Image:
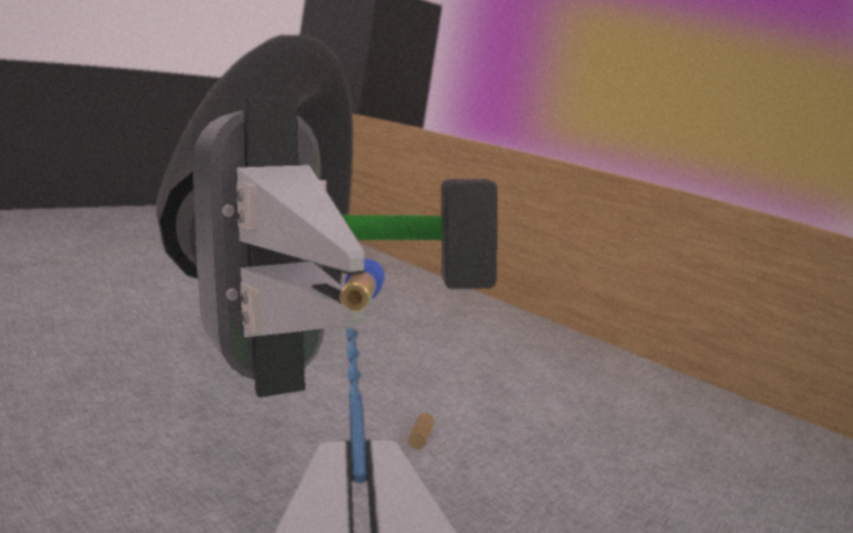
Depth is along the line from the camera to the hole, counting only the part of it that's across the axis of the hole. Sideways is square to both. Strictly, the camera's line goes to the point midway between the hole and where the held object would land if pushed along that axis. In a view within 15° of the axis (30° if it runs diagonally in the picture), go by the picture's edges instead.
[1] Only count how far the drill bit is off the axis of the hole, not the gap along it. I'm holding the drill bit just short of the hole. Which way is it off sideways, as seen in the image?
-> Right.
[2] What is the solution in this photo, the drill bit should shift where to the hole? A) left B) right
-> A
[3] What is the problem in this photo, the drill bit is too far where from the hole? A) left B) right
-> B
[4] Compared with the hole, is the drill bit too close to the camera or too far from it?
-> Too far
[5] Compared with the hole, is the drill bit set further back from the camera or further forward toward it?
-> Further back
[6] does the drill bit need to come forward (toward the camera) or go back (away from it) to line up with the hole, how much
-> forward, 6.2 mm
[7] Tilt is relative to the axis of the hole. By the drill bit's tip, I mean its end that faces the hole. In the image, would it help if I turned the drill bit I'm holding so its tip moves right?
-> Yes
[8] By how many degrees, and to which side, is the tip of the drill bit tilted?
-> 18° to the left
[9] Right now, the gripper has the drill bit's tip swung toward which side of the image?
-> Left
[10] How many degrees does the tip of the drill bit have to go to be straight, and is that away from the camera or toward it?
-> 12°, away from the camera
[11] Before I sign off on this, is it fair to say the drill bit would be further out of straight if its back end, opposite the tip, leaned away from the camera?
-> Yes
